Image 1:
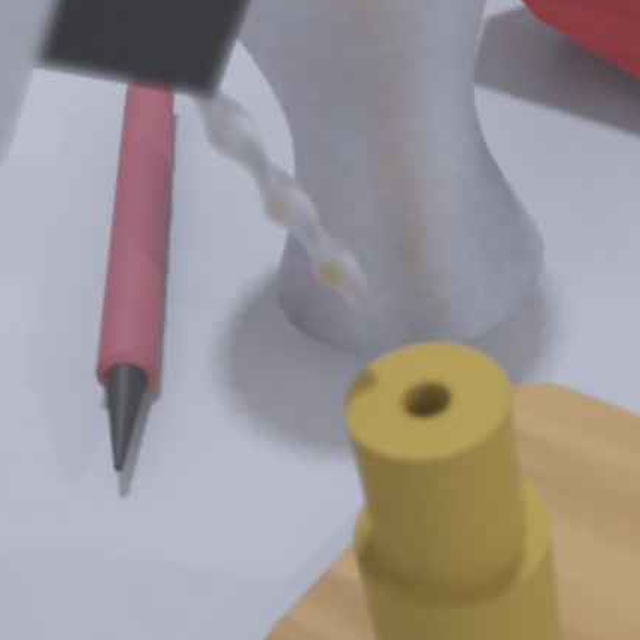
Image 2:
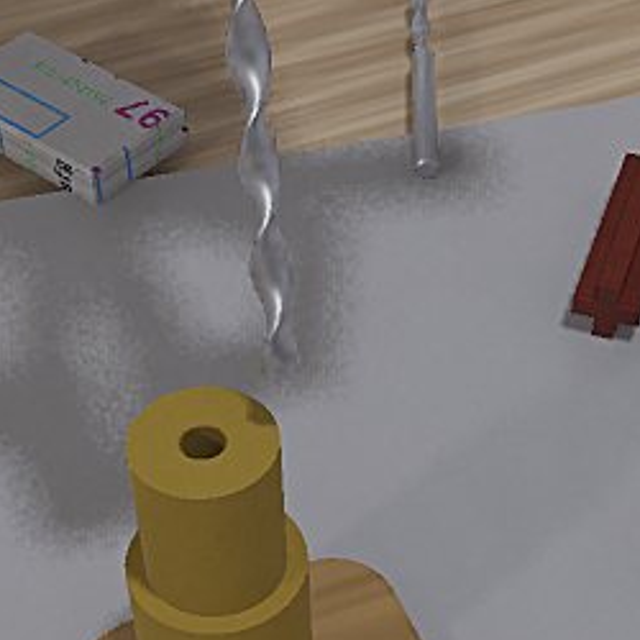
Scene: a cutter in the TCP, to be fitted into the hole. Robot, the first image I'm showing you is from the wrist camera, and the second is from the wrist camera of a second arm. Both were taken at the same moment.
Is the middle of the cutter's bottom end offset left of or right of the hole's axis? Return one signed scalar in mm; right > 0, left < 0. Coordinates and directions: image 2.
7.3
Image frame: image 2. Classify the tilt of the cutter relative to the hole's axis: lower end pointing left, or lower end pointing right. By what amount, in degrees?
right, 2 deg
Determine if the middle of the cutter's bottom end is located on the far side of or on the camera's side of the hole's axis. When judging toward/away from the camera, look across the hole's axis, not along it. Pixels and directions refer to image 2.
far side
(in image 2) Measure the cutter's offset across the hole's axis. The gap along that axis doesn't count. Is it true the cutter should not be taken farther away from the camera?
Yes
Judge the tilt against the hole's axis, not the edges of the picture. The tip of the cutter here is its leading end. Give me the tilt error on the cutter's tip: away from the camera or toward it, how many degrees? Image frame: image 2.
Toward the camera, 20°
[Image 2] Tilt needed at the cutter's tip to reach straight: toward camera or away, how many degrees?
Away, 20°
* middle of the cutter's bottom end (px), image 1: [356, 295]
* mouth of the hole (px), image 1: [425, 398]
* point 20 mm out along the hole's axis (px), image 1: [390, 204]
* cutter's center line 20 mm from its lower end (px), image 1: [242, 147]
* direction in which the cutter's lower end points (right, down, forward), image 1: [0.50, 0.48, 0.72]
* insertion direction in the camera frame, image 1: [0.24, 0.70, 0.67]
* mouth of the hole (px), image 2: [202, 441]
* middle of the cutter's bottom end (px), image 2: [280, 370]
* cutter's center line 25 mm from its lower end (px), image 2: [250, 74]
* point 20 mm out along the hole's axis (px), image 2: [182, 265]
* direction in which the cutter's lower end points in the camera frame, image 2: [0.07, 0.85, 0.52]
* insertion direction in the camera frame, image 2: [0.01, 0.63, 0.78]
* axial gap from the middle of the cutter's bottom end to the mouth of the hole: 7.2 mm
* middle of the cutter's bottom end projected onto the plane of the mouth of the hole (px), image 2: [284, 429]
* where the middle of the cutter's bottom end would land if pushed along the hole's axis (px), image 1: [369, 359]
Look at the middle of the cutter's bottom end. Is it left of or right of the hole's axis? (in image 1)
left
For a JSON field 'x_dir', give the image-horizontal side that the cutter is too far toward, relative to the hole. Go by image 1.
left
